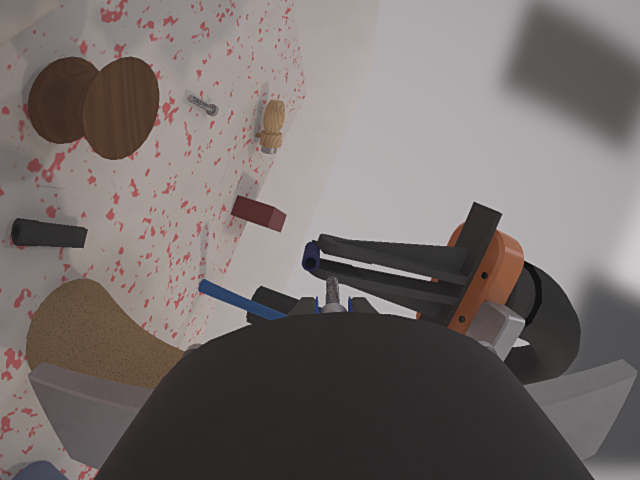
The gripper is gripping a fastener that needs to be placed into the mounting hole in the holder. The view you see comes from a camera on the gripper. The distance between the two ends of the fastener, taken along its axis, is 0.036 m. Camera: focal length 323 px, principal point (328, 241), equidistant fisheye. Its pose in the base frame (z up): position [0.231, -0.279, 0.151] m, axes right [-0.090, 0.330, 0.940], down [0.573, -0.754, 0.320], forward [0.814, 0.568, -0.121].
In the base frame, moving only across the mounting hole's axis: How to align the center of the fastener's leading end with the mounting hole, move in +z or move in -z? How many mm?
-z, 9.3 mm

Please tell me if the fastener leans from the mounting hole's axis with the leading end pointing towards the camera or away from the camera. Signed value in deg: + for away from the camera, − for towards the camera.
1

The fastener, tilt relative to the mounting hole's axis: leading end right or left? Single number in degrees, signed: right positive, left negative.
1

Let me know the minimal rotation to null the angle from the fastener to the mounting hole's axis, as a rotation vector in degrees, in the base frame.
[-1, 1, 1]

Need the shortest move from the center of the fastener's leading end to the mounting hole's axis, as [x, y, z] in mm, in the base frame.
[-0.5, -2.2, -9.3]

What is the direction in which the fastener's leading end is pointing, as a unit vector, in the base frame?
[0.66, 0.72, -0.19]

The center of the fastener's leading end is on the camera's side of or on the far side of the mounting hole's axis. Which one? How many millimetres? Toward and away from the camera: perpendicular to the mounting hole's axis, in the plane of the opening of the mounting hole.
far side, 1.3 mm

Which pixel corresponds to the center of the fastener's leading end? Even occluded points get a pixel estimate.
(332, 282)

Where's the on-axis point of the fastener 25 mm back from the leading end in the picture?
(333, 308)

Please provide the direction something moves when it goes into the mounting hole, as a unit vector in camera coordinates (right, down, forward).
[-0.01, -0.25, 0.97]

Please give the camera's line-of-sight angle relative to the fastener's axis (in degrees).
20 degrees

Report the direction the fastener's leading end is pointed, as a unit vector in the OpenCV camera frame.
[0.00, -0.23, 0.97]

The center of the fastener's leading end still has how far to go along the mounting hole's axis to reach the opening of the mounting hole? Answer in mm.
18.8 mm

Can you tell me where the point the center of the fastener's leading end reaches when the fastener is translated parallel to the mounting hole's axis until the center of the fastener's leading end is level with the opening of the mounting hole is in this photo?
(331, 266)
